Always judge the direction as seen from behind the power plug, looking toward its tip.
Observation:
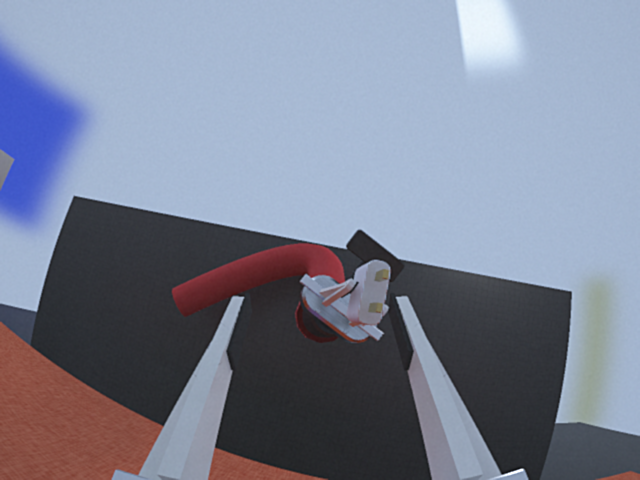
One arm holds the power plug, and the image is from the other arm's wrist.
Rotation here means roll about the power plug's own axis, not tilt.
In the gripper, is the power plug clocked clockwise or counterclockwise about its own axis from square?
clockwise

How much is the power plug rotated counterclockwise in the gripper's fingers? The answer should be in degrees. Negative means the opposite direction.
-25
